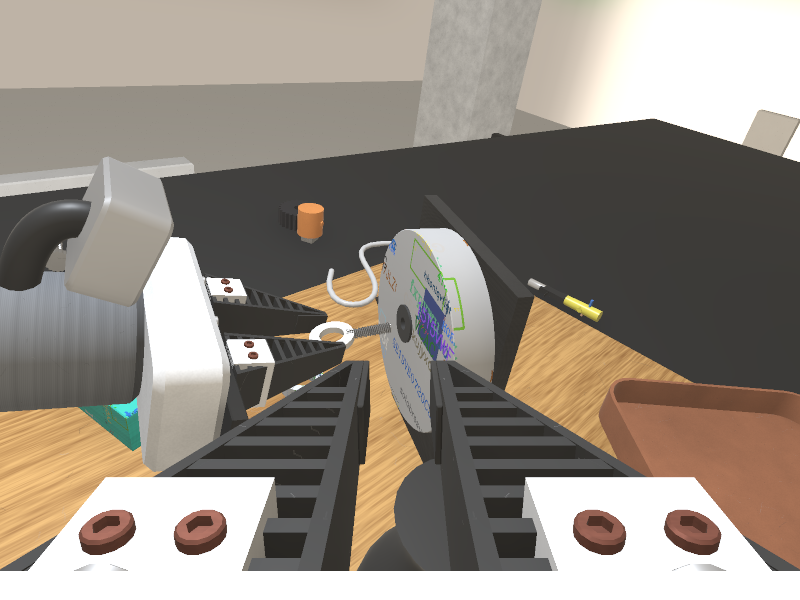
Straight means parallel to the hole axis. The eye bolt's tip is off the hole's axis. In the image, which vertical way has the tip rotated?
Up

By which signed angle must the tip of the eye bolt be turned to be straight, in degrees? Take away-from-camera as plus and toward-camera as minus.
+12°

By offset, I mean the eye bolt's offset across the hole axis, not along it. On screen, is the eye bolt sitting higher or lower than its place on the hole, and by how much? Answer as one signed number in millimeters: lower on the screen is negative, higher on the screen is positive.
-1.3 mm

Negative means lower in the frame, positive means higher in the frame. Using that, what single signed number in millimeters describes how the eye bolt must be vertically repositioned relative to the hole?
+1.3 mm

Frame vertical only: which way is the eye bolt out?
Toward the bottom
